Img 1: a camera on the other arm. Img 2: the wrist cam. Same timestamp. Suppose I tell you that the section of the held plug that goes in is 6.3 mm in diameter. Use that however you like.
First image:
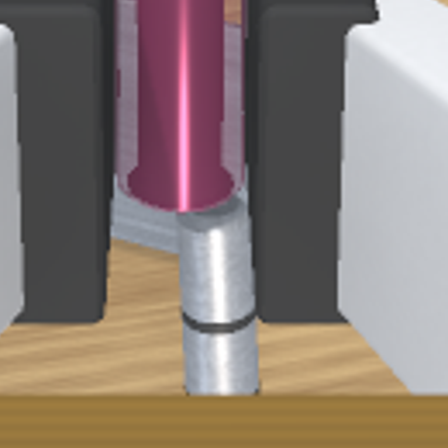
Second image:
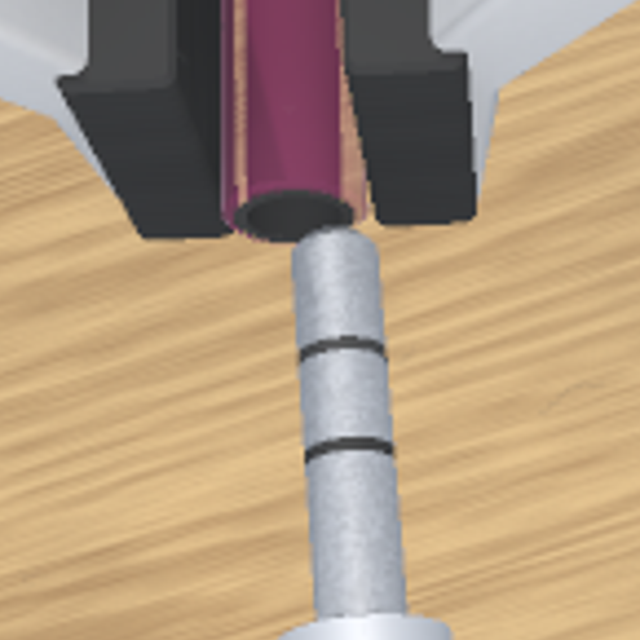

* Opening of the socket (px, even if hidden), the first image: (180, 181)
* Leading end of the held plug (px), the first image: (213, 203)
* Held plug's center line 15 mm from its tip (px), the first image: (221, 366)
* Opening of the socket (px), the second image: (294, 217)
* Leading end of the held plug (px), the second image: (333, 240)
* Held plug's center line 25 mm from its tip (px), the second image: (358, 568)
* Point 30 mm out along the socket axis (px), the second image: (302, 615)
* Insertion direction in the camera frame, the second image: [-0.03, -0.95, 0.30]
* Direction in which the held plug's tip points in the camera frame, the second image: [-0.07, -0.94, 0.33]
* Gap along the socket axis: 2.0 mm
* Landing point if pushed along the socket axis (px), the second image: (332, 215)
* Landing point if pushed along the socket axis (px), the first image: (213, 181)
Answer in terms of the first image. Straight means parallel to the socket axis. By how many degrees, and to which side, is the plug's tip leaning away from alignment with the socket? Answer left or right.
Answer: 3 degrees, left
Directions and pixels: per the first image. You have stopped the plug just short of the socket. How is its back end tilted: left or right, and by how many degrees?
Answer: Right, 3°
